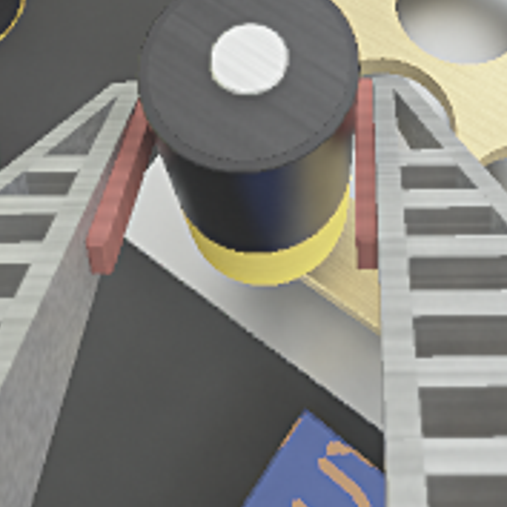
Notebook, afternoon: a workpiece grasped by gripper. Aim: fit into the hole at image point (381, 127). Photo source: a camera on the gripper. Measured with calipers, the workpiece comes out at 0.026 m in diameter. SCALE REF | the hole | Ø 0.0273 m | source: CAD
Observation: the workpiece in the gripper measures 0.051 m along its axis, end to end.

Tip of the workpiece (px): (267,200)
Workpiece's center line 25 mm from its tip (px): (260,143)
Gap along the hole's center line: 10 mm
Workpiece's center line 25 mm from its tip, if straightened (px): (249,150)
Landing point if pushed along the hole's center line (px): (273,216)

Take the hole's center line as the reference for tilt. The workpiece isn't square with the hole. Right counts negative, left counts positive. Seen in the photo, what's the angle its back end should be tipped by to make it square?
3°

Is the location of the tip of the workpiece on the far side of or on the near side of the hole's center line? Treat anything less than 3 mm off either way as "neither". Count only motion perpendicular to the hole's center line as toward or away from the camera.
Near side
